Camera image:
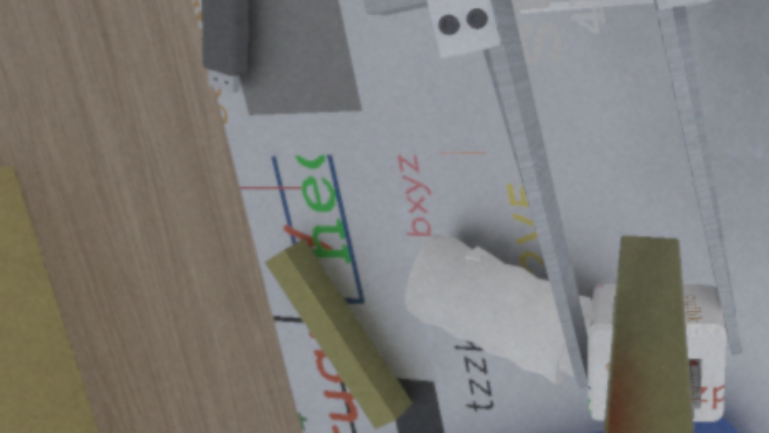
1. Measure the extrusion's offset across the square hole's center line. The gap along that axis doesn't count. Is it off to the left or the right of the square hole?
left

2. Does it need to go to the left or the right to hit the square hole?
right

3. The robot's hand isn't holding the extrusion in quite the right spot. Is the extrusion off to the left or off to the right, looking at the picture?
It's off to the left.

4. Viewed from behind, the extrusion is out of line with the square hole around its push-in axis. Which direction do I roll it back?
Counterclockwise

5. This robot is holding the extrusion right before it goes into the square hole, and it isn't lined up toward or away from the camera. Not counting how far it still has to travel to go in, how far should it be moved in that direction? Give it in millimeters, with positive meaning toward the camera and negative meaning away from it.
-47.9 mm

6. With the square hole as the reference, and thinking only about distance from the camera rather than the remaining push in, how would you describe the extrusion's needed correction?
Further from the camera

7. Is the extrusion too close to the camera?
Yes.
